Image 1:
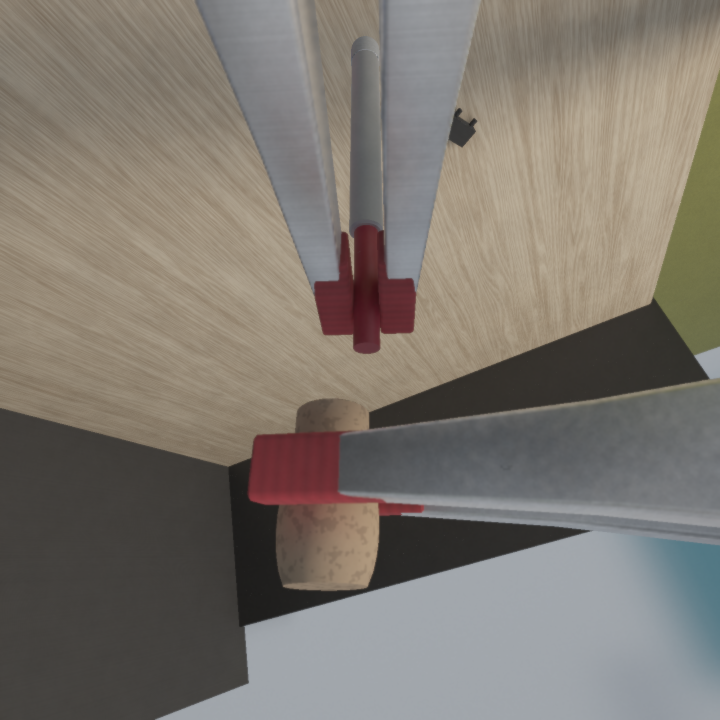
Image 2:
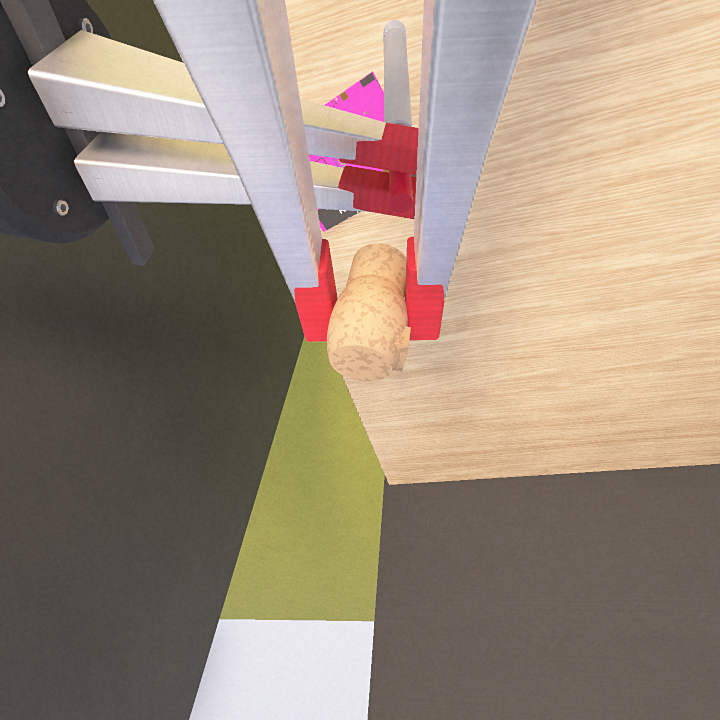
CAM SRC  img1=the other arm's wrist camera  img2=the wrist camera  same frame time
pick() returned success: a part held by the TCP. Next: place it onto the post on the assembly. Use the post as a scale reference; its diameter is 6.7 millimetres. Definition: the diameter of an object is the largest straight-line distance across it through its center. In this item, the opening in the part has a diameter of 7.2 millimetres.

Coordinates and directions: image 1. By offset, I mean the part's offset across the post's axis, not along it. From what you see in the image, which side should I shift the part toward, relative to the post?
The right
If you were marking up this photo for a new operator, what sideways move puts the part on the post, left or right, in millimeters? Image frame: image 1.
Right, 7.6 mm
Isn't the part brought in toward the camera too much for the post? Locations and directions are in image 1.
Yes
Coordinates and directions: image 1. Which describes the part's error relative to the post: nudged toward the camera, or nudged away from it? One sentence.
It's nudged toward the camera.
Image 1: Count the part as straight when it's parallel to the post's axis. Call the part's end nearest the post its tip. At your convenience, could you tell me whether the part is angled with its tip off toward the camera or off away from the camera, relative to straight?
Away
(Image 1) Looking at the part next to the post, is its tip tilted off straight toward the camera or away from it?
Its tip is tilted off away from the camera.
